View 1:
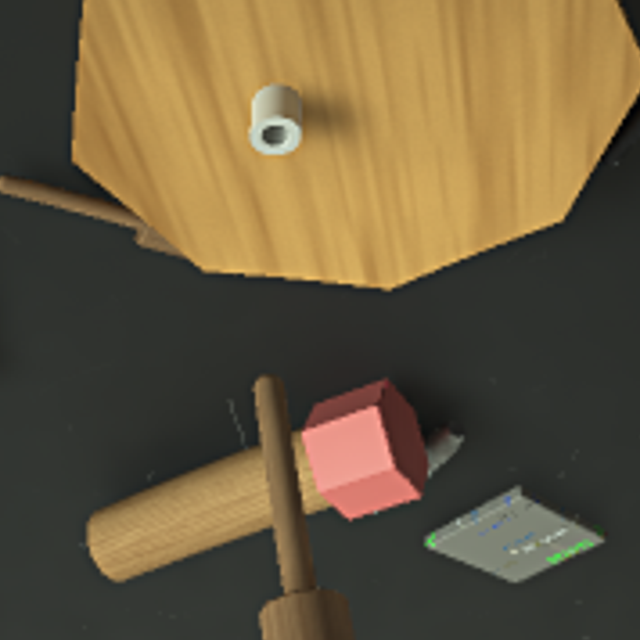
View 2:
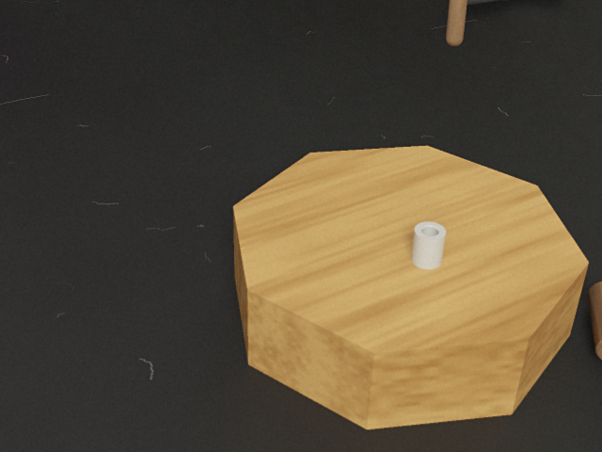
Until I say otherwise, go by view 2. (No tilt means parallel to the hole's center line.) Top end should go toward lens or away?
toward
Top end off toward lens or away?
away
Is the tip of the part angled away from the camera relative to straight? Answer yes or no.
no
